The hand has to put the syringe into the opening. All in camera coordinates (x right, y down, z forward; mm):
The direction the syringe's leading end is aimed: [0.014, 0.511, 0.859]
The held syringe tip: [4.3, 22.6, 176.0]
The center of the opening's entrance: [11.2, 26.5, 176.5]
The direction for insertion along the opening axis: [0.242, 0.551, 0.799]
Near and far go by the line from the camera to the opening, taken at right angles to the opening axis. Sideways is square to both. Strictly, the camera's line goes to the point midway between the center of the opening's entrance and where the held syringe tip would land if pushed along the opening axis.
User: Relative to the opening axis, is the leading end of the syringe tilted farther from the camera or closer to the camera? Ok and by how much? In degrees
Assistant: farther, 8°
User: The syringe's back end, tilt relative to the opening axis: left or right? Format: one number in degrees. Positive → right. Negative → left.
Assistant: 11
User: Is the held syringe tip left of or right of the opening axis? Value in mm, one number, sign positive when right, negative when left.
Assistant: -4.6
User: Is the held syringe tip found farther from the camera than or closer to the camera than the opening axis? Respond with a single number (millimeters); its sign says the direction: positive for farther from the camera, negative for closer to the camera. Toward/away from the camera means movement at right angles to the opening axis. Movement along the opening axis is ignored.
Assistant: 4.9
